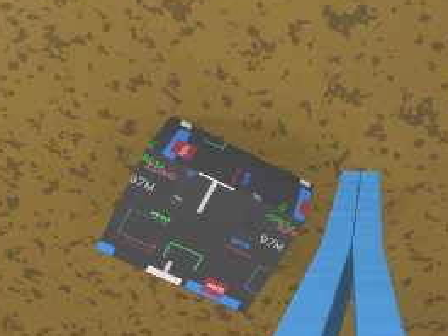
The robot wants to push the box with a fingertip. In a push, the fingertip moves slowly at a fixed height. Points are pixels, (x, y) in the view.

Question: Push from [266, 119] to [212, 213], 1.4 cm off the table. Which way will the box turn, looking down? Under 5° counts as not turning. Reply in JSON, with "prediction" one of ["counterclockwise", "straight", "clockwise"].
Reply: {"prediction": "straight"}
